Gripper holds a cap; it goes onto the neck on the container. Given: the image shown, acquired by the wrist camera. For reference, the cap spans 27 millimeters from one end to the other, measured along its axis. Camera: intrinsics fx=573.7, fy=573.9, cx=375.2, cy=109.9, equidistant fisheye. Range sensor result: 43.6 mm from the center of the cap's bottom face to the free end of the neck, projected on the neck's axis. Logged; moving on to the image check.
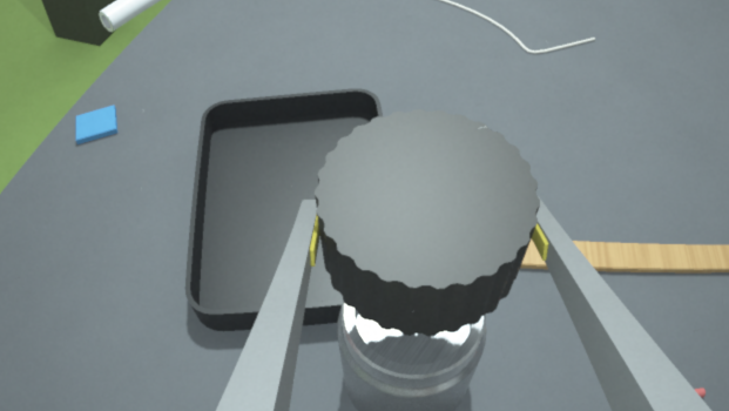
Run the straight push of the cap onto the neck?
Yes. It's lined up and straight, so push it straight on.
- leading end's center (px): (422, 246)
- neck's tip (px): (414, 310)
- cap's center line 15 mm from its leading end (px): (425, 216)
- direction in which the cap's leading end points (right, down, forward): [0.00, 0.72, 0.70]
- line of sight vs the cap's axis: 33°
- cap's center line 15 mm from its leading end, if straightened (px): (425, 216)
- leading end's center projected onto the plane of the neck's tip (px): (414, 311)
